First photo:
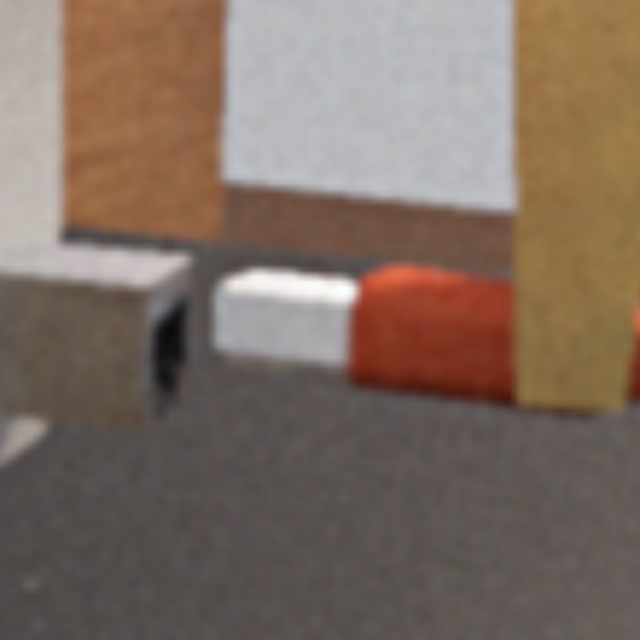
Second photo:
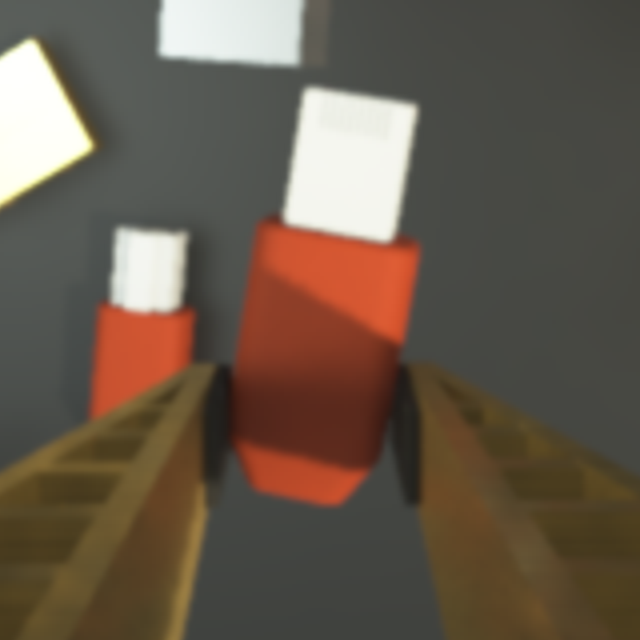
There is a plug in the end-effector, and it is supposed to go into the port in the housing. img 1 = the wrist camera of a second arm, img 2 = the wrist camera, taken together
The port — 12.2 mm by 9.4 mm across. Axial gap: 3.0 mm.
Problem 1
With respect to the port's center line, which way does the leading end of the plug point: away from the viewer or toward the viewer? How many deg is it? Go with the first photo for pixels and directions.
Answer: away, 5.1°

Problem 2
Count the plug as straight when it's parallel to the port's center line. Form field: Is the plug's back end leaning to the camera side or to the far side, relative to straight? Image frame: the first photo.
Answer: The back end leans 5.1° to the camera side.

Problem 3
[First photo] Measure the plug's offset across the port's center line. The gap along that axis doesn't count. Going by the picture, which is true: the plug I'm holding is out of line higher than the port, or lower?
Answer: higher

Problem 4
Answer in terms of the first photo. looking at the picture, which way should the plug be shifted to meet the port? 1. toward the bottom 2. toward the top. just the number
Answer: 1

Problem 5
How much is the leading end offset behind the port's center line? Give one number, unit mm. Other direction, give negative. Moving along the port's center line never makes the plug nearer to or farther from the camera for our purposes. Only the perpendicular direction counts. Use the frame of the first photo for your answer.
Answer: 13.1

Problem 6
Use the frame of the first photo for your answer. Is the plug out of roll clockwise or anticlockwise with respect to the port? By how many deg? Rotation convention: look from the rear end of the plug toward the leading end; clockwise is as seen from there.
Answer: clockwise, 3.8°

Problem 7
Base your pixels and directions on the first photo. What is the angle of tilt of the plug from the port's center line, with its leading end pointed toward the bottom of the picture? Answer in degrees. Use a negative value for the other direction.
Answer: -1.4
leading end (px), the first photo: (233, 310)
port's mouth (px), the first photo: (169, 342)
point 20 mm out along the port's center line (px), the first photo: (365, 362)
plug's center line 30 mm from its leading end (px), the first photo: (511, 343)
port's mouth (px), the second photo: (246, 61)
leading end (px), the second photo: (362, 96)
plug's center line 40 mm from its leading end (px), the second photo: (304, 441)
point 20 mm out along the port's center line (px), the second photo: (235, 236)
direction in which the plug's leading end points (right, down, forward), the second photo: [0.16, -0.97, -0.16]
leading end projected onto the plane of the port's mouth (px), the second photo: (364, 69)
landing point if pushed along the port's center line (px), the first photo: (206, 307)

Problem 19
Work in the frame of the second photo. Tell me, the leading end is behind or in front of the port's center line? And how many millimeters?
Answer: in front, 3.9 mm

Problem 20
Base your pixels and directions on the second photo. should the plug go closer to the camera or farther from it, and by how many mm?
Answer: farther from the camera, 3.9 mm
